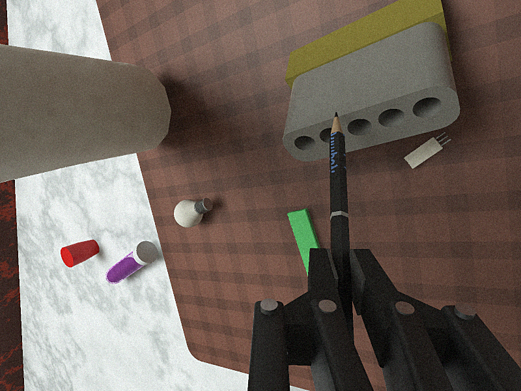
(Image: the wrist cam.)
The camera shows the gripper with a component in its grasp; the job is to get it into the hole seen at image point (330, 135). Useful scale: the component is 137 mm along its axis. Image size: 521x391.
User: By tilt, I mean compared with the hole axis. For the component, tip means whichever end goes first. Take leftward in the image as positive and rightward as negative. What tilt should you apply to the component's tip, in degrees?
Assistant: -4°
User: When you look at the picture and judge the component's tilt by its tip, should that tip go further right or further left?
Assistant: The tip should go further right.
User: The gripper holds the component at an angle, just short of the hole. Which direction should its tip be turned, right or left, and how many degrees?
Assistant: Right, 4 degrees
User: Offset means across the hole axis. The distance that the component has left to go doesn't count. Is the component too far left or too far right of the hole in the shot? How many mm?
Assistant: Right, 1.8 mm
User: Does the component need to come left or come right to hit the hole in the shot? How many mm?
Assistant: Left, 1.8 mm
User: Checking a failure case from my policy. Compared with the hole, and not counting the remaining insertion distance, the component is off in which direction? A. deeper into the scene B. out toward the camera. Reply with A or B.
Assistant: B
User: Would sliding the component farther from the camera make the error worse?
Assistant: No
